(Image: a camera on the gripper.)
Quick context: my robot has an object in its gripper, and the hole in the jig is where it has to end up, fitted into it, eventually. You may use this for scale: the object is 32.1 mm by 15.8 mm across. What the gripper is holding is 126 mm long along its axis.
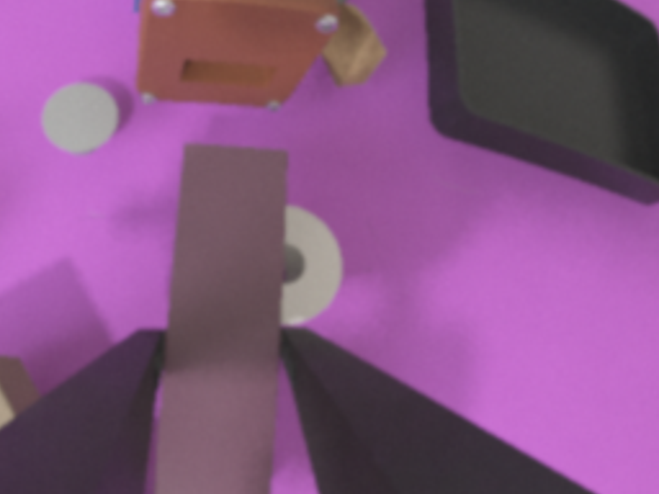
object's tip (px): x=235, y=156
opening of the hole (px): x=228, y=74
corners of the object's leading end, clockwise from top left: x=183, y=142, x=288, y=150, x=282, y=170, x=185, y=163
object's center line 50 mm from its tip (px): x=224, y=312
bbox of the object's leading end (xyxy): [183, 142, 288, 170]
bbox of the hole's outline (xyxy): [179, 59, 279, 87]
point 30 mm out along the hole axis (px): x=229, y=152
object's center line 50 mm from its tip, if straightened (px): x=238, y=314
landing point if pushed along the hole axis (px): x=232, y=63
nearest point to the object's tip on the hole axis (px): x=229, y=164
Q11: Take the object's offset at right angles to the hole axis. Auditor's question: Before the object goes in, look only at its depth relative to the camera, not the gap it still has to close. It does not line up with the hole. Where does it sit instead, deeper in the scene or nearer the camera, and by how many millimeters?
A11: Nearer the camera, 7 mm
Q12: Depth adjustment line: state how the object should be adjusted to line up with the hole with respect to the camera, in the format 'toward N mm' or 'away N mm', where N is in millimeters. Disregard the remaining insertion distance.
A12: away 7 mm
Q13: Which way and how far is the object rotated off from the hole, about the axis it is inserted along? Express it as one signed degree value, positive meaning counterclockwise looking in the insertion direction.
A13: +9°
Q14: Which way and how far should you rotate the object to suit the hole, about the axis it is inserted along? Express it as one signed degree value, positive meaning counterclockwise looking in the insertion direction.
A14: -9°
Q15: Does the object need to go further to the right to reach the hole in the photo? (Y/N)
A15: N
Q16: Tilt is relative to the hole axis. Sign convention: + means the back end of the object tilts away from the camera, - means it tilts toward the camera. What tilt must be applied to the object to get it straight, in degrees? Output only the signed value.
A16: +5
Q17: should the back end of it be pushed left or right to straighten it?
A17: right
